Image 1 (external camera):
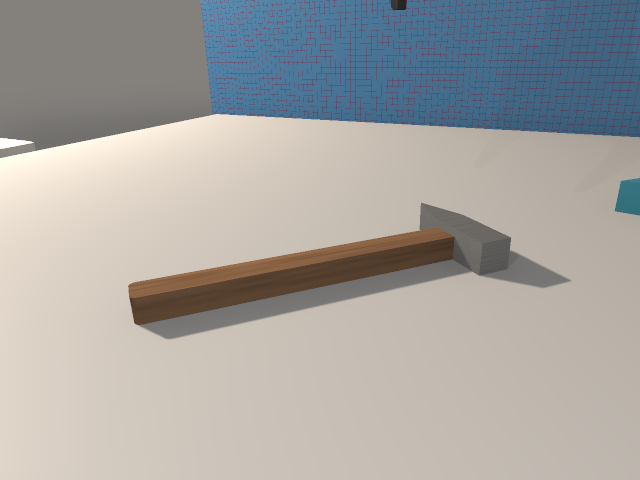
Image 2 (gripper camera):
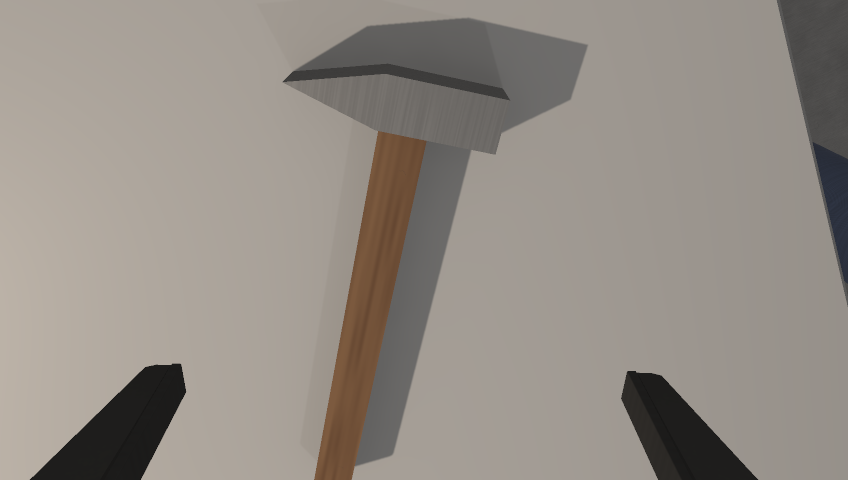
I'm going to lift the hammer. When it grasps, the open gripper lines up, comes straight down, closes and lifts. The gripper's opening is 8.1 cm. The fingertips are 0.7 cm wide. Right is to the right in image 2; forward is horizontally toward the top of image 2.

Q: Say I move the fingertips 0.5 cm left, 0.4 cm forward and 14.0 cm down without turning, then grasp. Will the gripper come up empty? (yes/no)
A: no

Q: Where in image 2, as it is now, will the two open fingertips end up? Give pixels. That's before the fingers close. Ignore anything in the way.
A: [293, 137] and [499, 142]

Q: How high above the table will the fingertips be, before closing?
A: 0.6 cm

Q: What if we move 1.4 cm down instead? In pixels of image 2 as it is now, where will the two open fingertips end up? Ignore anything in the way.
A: [208, 331] and [601, 338]

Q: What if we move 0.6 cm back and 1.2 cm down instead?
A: [209, 365] and [601, 371]

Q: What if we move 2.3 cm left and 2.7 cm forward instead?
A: [11, 246] and [506, 256]

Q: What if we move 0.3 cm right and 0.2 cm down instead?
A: [203, 369] and [634, 376]

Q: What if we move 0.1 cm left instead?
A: [181, 376] and [620, 384]
